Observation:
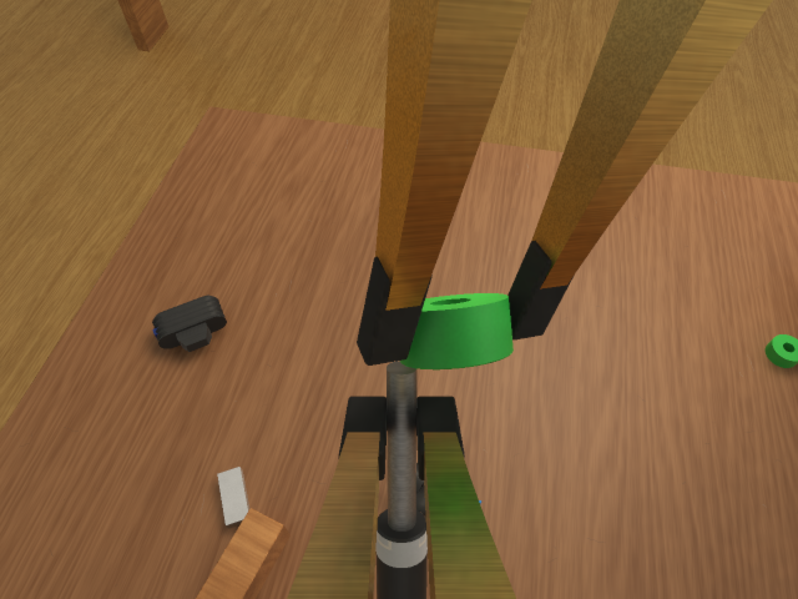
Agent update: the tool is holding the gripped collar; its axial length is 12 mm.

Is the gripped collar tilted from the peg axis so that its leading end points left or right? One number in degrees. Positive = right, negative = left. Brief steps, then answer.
Leading end at [456, 355]
10 mm back along its center line: [451, 312]
If it were straight, that would be at [457, 314]
The difference has a component of 5.6 px left
At about 4.5 px/mm, that's 5.6 / 4.5 = 1.2 mm
Its tail end leans asin(1.2 / 10) = 7° that way, so its leading end points right
So: 7
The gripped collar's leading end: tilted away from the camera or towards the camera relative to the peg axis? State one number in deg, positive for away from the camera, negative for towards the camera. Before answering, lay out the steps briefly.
If it were straight, the gripped collar would be seen about 65° from end-on
It's seen about 78° from end-on
Its tail end leans 78 - 65 = 13° away from the camera, so its leading end points towards the camera
So: -13
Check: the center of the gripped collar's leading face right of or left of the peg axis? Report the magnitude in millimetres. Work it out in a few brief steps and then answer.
Leading end at [456, 355], peg at [401, 367]
Gap along the axis ≈ 5.1 mm
Pushed straight on, it lands at [455, 375]
Its miss has a component of 53.8 px right
Scale that way ≈ 4.3 px/mm
Offset = 53.8 / 4.3 = 12.5 mm
So: 12.5 mm right
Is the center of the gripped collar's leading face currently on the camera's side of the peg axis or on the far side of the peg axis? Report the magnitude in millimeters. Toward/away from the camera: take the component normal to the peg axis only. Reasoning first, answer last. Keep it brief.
Leading end at [456, 355], peg at [401, 367]
Gap along the axis ≈ 5.1 mm
Pushed straight on, it lands at [455, 375]
Its miss has a component of 6.9 px towards the camera
Scale that way ≈ 1.95 px/mm
Offset = 6.9 / 1.95 = 3.5 mm
So: 3.5 mm to the camera's side
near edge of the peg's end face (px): [400, 374]
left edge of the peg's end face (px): [386, 367]
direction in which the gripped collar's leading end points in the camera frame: [0.11, 0.99, 0.10]
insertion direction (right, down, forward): [0.00, 0.94, 0.33]
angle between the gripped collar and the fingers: 41 deg
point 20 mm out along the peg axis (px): [401, 287]
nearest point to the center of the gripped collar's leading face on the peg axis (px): [401, 348]
